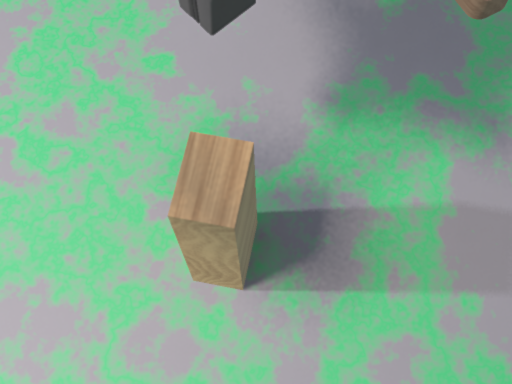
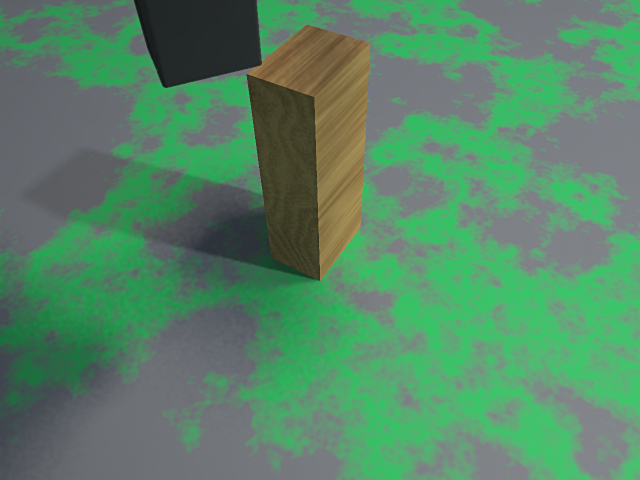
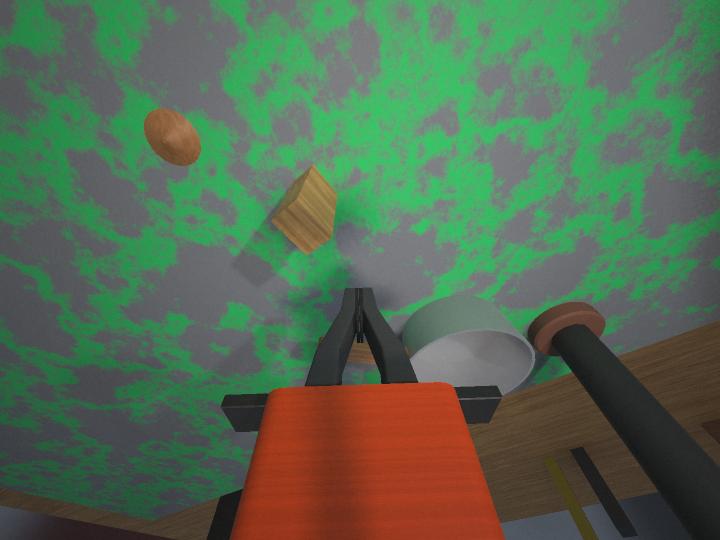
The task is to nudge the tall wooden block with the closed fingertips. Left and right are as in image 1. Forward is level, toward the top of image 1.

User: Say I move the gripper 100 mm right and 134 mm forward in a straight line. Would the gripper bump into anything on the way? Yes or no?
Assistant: No
